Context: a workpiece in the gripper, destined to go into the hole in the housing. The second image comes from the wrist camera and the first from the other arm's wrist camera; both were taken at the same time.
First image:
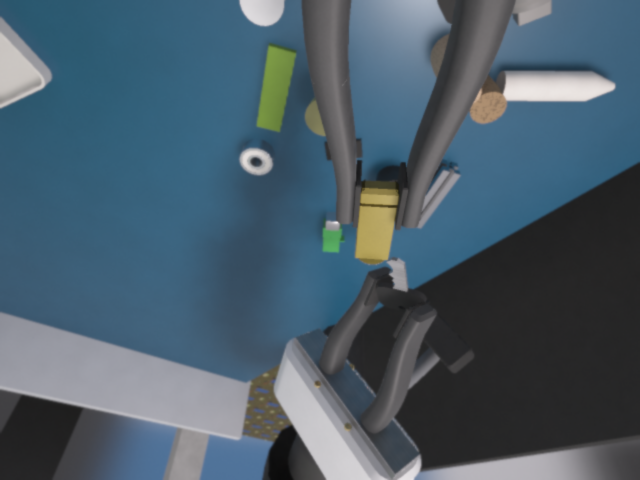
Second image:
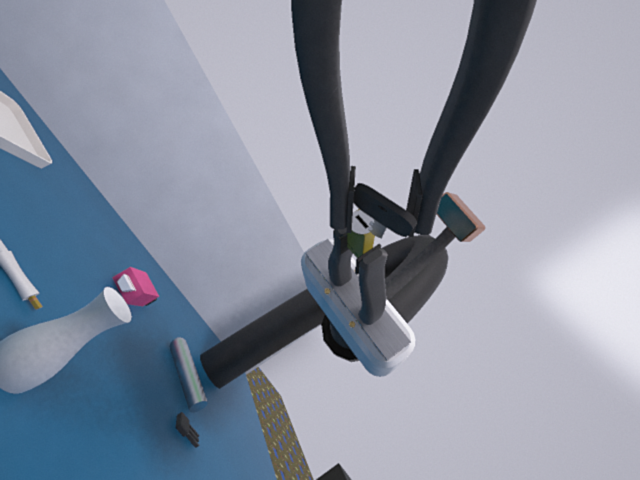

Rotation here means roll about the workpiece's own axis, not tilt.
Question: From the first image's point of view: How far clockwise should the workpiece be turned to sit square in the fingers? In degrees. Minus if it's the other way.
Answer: 31
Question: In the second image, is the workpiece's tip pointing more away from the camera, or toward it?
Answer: away
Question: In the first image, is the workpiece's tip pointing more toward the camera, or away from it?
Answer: toward
